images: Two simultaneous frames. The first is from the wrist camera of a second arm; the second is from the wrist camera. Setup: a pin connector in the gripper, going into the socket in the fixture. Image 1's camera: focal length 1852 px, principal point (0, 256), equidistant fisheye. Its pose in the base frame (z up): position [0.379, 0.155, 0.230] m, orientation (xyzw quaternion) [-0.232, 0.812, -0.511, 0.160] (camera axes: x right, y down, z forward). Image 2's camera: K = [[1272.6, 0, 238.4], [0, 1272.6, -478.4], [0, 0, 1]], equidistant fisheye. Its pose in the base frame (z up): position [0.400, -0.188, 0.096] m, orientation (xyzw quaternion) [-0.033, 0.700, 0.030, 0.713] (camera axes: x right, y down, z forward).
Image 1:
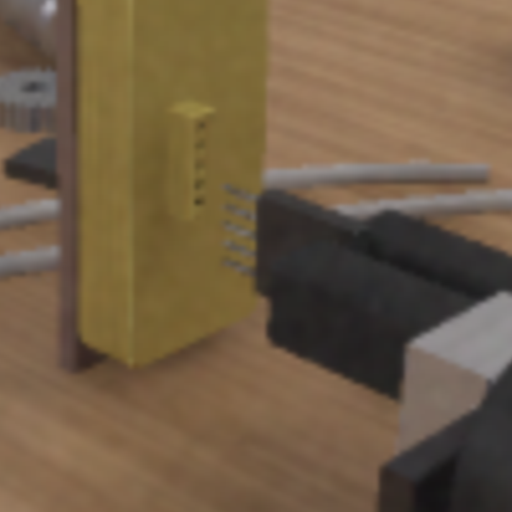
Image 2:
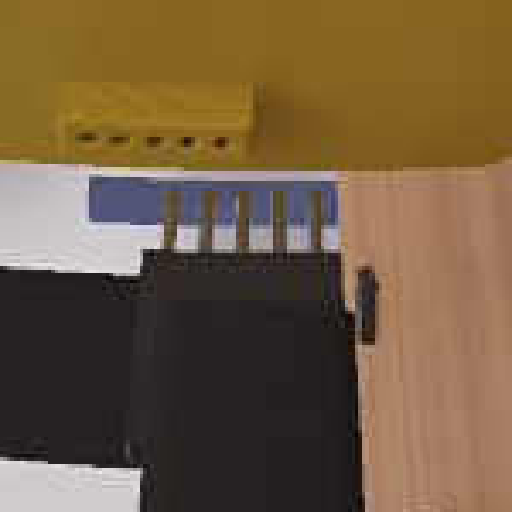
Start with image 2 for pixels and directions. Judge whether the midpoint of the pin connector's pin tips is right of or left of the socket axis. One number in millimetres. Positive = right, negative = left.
9.2

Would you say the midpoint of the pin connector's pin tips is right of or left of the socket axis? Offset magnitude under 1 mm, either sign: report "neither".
Right

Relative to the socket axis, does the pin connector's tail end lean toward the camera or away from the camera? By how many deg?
0°

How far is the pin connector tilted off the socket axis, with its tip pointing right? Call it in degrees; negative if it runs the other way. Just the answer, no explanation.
0

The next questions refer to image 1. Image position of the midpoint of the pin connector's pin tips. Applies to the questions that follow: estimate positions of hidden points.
(225, 224)

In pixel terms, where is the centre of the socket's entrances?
(200, 165)

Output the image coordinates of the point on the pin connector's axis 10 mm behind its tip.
(268, 242)

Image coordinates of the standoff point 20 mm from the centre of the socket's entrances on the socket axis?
(286, 198)

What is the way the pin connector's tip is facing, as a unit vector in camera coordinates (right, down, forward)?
[-0.66, -0.31, 0.69]

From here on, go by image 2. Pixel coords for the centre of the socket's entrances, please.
(155, 142)

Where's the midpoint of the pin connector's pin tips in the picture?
(243, 193)

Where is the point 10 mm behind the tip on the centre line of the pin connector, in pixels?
(241, 272)

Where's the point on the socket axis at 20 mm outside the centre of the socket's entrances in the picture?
(141, 298)

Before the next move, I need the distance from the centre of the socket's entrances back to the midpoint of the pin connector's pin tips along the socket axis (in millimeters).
6.5

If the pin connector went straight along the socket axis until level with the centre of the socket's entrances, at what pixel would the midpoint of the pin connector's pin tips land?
(244, 145)

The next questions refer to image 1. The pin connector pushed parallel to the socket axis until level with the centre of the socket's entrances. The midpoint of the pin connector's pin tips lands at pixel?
(198, 213)
